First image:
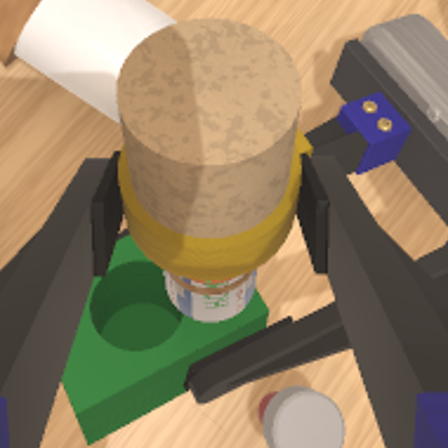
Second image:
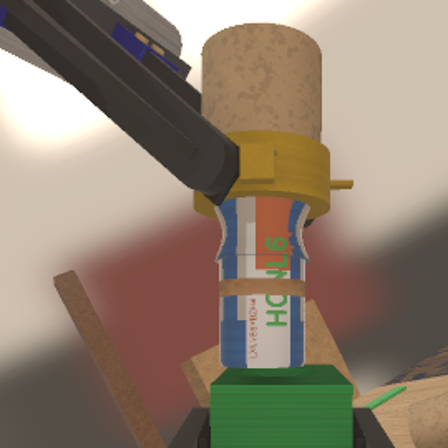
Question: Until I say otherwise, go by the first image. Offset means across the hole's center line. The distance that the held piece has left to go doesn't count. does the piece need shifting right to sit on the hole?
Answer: no
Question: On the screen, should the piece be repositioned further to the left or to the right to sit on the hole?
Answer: It should be repositioned further to the left.
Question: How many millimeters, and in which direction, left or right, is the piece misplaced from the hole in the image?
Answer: 17.7 mm, right
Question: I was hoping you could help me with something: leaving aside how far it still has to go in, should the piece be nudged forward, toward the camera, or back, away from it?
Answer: forward
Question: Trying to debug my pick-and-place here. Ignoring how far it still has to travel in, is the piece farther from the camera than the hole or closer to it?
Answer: Farther
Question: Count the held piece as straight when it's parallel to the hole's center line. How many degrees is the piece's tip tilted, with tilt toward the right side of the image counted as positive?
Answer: 2°
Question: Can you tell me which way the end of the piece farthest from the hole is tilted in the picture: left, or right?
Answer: Left
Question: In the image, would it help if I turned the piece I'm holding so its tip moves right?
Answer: No
